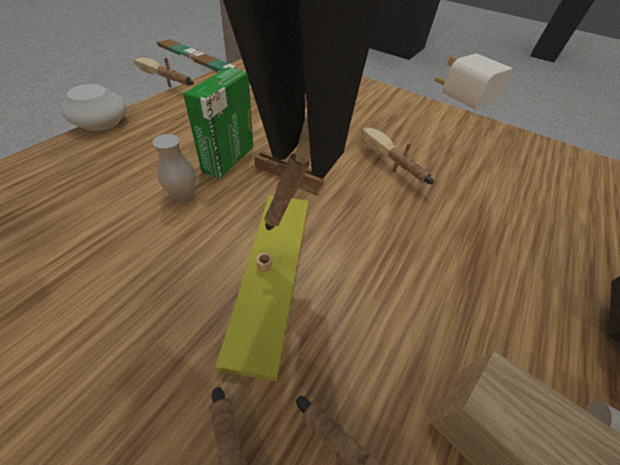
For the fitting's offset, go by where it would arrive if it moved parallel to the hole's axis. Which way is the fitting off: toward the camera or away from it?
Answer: Away from the camera, 7.5 mm.

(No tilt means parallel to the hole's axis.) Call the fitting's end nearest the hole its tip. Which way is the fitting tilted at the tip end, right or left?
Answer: Left

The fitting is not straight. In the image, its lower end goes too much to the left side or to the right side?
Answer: left

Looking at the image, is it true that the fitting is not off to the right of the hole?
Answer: No

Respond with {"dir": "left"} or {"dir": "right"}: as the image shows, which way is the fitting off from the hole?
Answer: {"dir": "right"}

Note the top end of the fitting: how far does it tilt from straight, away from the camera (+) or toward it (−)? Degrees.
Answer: 6°

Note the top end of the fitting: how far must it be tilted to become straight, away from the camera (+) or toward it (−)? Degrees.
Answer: -6°

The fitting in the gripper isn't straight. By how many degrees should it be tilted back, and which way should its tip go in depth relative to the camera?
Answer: 6°, tip away from the camera
